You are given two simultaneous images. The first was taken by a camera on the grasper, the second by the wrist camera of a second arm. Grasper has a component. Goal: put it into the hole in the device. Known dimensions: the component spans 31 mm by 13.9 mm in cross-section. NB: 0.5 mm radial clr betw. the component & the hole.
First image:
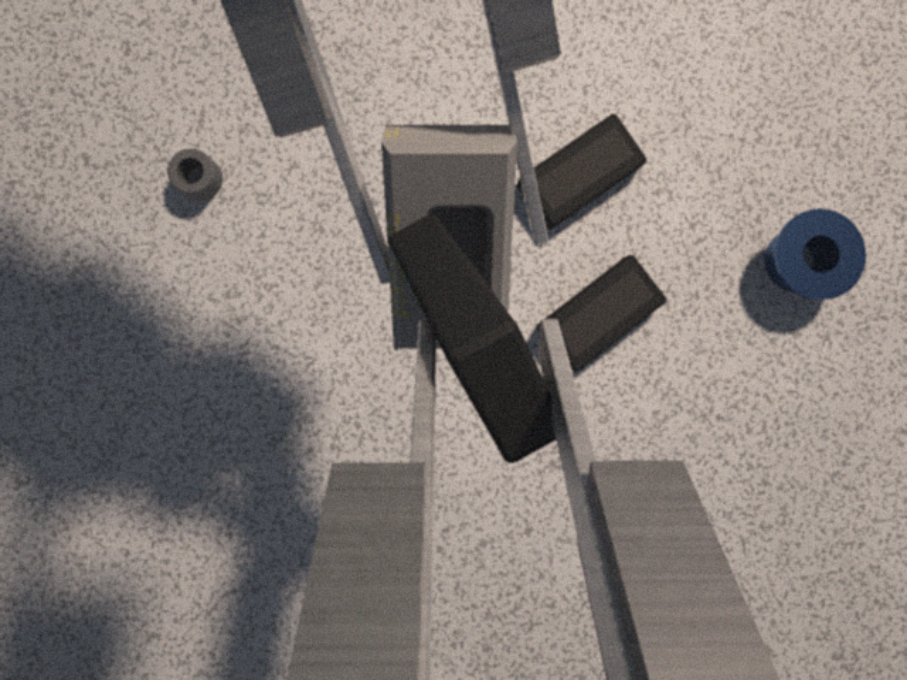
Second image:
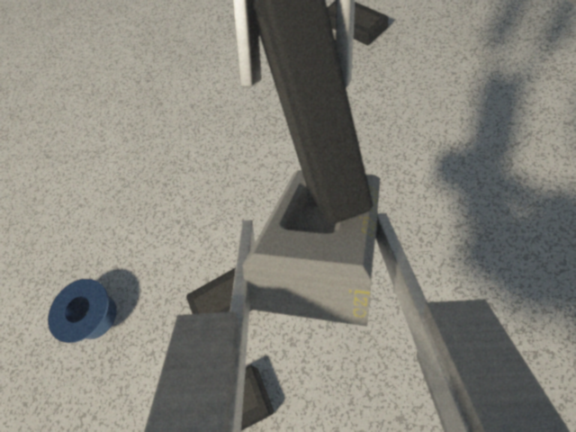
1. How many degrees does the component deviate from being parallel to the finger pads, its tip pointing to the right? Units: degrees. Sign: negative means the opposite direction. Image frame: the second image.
+15
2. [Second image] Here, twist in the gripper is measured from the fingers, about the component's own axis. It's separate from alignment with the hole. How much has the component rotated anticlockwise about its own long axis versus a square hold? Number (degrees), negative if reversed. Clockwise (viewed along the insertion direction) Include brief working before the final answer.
Across its tip, its midline runs from (321, 204) to (354, 192)
Square in the fingers, that would run from (321, 201) to (354, 195)
So it's rolled about 25° anticlockwise
Final answer: +25
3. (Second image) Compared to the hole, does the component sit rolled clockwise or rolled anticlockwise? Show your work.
Across its tip, its midline runs from (321, 204) to (354, 192)
Matched to the hole, that would run from (321, 201) to (354, 195)
So it's rolled about 24° anticlockwise
Final answer: anticlockwise
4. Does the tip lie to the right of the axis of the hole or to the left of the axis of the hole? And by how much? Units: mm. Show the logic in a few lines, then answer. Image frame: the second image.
Tip at (337, 198), hole at (316, 203)
Gap along the axis ≈ 2.4 mm
Pushed straight in, it lands at (337, 205)
Its miss has a component of 20.7 px to the right
Scale that way ≈ 3.14 px/mm
Offset = 20.7 / 3.14 = 6.6 mm
Final answer: 6.6 mm right
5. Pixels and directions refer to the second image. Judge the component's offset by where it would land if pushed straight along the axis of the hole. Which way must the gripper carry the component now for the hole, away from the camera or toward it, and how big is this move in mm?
Away from the camera, 0.8 mm.
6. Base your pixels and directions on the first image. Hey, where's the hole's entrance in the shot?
(459, 266)
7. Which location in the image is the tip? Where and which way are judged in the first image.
(434, 271)
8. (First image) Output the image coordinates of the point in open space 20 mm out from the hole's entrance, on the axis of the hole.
(460, 303)
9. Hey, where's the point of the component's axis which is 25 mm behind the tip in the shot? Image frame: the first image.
(460, 313)
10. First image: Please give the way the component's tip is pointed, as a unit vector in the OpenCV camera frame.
[-0.26, -0.48, 0.84]
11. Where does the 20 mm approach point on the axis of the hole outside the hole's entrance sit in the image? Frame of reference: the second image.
(316, 144)
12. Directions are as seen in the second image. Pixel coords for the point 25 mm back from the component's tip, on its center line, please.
(317, 124)
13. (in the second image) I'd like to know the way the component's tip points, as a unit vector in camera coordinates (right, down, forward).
[0.29, 0.84, 0.45]
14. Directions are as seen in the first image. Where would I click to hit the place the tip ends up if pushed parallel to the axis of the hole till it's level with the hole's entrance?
(434, 267)
